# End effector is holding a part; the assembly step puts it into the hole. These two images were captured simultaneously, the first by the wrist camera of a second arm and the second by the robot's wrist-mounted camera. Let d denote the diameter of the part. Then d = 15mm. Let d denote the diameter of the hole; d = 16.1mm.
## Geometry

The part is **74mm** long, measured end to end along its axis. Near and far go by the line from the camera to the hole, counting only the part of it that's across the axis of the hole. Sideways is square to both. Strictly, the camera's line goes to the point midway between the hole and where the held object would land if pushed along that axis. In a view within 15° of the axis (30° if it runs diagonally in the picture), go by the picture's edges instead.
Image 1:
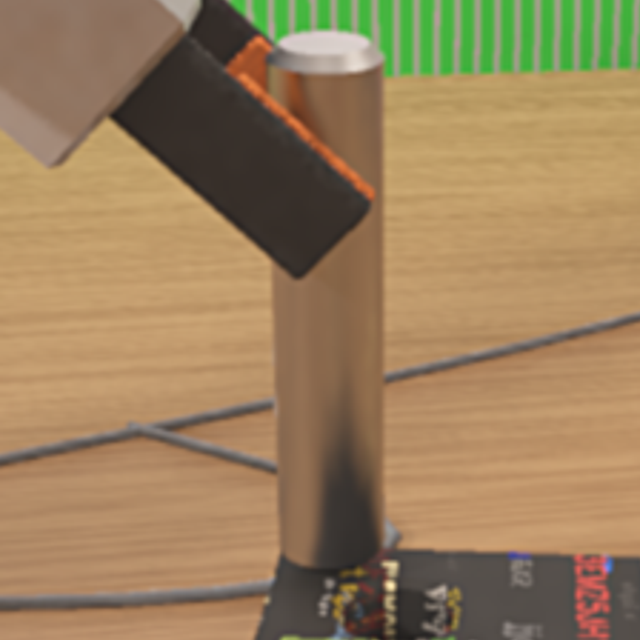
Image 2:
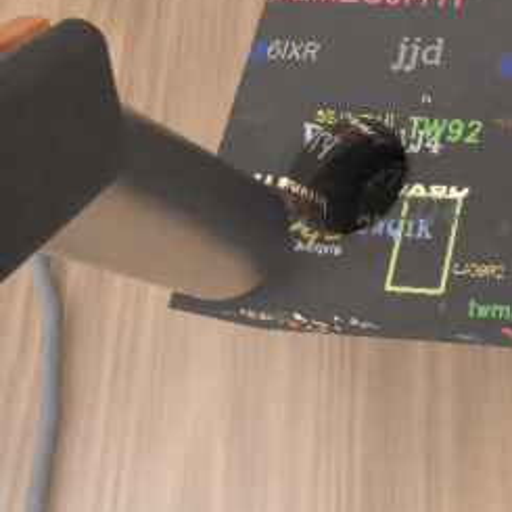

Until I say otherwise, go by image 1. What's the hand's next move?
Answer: Tilt the part's back end 3° away from the viewer, pivoting on its tip. Shift the part 9 mm to the right and 11 mm toward the viewer. Then slide it straight in.
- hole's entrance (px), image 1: [397, 608]
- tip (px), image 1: [332, 552]
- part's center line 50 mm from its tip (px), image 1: [327, 220]
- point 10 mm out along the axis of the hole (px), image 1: [397, 543]
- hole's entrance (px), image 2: [343, 172]
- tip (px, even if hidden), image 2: [235, 240]
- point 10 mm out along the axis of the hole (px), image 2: [310, 151]
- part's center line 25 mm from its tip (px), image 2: [124, 193]
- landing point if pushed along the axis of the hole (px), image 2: [247, 244]
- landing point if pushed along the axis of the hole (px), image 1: [332, 570]
